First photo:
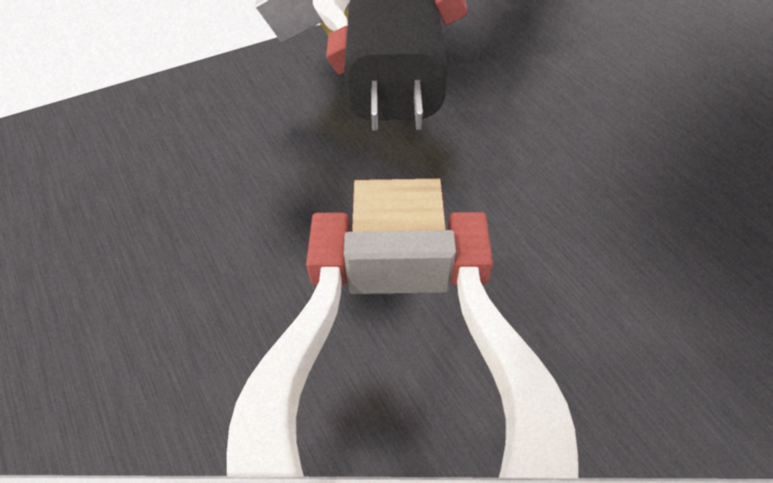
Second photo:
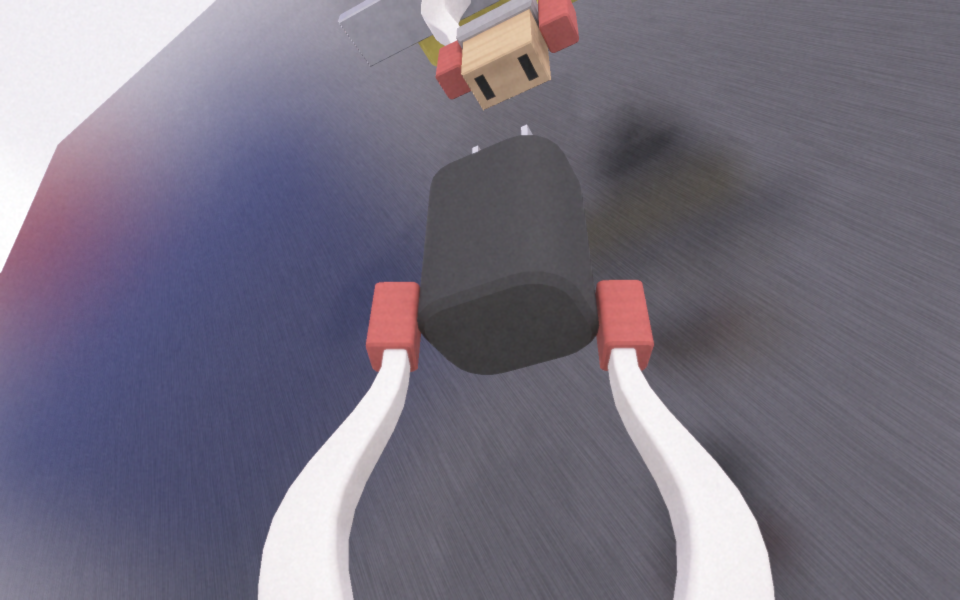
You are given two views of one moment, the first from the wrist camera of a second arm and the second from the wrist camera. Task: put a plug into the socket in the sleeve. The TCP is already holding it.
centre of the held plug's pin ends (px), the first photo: (396, 122)
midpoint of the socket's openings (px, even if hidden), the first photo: (397, 196)
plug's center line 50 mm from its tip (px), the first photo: (393, 27)
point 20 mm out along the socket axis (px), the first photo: (395, 142)
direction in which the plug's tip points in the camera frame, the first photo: [0.01, 0.79, -0.61]
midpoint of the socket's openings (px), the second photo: (506, 77)
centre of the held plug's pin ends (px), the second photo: (505, 145)
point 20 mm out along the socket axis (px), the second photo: (507, 123)
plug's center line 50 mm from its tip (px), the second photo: (507, 312)
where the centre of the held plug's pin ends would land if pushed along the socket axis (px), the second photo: (504, 78)
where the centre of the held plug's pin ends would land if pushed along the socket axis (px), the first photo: (399, 196)
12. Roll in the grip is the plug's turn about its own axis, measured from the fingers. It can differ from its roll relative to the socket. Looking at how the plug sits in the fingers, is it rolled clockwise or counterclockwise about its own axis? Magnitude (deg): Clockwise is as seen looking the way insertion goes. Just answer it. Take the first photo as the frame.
counterclockwise, 26.2°
